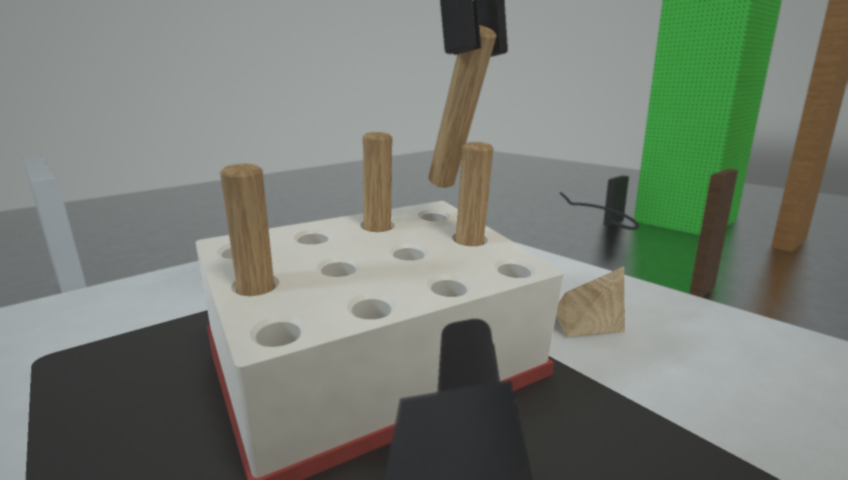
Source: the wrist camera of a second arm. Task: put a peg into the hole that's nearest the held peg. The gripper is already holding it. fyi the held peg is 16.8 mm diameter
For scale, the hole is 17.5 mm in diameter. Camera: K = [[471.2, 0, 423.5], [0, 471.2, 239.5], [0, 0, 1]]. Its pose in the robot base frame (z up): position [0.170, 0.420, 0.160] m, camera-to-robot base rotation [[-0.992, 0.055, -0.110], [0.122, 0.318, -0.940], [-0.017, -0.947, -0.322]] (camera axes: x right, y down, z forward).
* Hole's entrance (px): (434, 215)
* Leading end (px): (441, 181)
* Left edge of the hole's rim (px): (420, 214)
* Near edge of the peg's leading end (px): (440, 187)
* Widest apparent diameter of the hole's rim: 26 px
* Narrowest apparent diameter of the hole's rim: 10 px
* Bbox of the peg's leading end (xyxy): [429, 175, 452, 187]
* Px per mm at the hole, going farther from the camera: 0.6
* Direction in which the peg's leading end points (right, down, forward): [-0.20, 0.77, 0.61]
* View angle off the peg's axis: 60 deg
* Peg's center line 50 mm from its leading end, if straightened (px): (446, 97)
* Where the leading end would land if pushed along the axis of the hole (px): (438, 221)
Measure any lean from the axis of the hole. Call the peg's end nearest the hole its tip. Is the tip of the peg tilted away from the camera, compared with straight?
Yes
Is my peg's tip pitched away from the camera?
Yes.
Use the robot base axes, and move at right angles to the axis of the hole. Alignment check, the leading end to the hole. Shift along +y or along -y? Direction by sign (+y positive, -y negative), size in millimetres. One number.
-10.6
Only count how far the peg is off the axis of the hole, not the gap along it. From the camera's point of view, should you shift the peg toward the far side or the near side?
The far side
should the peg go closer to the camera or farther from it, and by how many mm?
farther from the camera, 10.3 mm
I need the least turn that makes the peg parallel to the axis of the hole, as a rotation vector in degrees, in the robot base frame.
[15, 7, 0]
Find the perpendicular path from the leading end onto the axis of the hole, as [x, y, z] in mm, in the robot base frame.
[1.4, -10.6, 1.2]
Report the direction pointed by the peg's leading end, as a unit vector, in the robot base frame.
[0.17, -0.36, -0.92]
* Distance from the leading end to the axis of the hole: 10.8 mm
